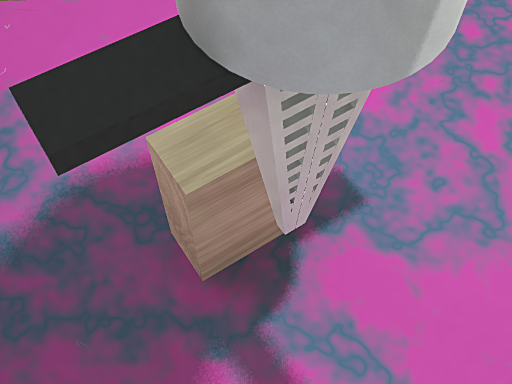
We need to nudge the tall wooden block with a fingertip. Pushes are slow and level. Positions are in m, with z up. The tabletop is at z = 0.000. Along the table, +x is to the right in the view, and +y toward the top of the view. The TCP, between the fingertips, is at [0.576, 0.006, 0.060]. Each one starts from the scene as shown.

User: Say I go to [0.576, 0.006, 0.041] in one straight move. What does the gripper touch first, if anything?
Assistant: Nothing

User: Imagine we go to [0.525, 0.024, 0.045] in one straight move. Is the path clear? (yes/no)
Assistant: no

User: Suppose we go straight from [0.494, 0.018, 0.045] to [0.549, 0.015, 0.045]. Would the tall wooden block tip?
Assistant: No.
